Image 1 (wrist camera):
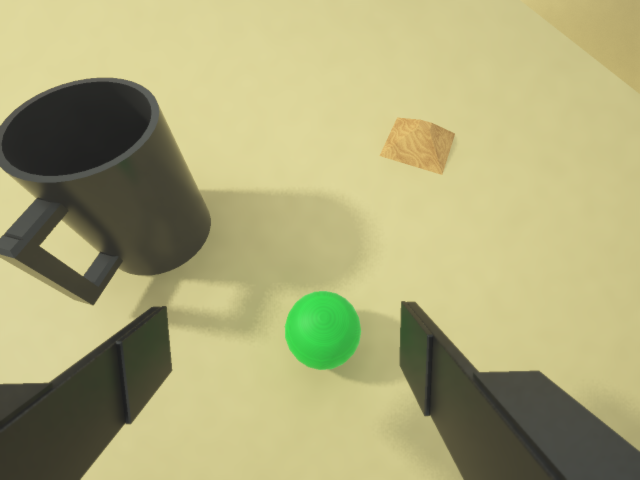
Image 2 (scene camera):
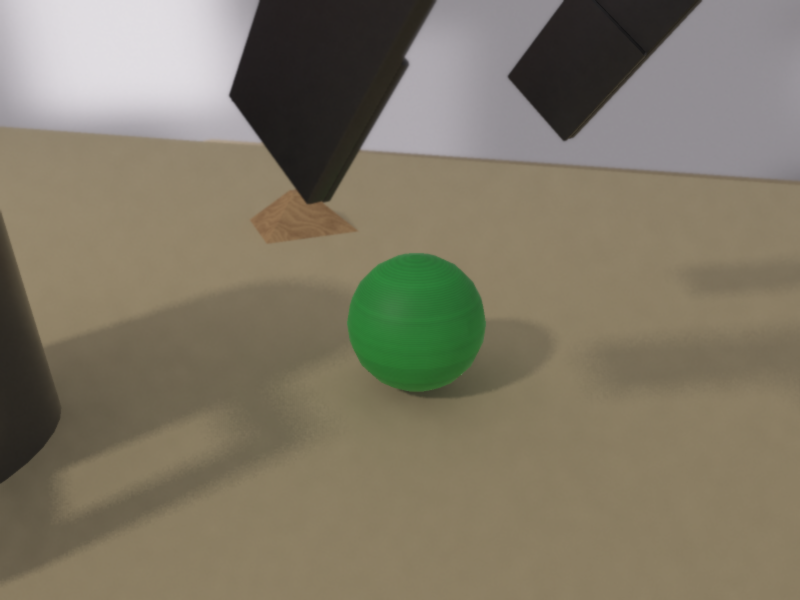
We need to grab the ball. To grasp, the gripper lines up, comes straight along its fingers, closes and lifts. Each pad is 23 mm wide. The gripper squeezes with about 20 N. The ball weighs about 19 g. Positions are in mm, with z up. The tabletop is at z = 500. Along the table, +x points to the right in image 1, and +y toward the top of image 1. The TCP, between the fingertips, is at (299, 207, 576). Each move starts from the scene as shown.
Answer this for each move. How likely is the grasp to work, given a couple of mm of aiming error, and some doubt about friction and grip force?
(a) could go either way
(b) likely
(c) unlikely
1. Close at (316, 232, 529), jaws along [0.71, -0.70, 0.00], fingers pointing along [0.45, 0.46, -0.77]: b
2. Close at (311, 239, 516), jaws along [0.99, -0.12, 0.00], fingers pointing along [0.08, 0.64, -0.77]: b
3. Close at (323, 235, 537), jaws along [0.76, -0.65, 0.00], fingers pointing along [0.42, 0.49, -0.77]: c
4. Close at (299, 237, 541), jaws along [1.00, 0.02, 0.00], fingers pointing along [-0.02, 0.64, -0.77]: c
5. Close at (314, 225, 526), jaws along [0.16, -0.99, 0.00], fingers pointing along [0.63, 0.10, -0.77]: b
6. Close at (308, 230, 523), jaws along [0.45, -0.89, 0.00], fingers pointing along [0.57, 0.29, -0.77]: b
